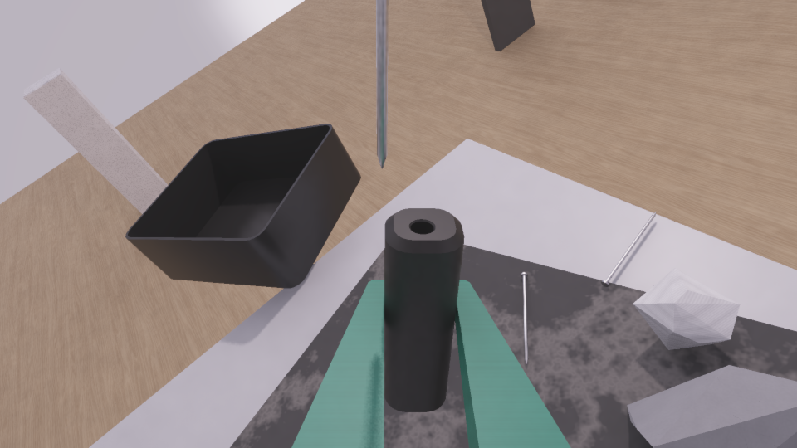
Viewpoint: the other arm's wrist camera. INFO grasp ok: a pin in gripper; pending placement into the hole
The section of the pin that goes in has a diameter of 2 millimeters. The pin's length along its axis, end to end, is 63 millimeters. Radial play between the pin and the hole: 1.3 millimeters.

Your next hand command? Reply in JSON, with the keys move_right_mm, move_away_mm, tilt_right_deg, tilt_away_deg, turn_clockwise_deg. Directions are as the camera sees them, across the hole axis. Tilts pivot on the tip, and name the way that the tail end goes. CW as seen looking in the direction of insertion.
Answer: {"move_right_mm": 8.3, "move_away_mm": -6.4, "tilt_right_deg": 0, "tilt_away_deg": 0, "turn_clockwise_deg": 0}
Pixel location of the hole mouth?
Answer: (422, 226)
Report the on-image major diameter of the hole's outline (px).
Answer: 23
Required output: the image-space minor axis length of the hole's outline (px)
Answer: 13
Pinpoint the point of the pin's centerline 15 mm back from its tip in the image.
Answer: (382, 95)
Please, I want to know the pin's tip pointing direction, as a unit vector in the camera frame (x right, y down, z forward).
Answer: [-0.01, 0.82, 0.57]
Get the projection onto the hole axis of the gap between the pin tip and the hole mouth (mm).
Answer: 9
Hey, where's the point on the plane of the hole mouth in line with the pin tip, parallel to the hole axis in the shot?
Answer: (382, 208)
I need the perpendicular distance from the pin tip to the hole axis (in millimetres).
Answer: 11
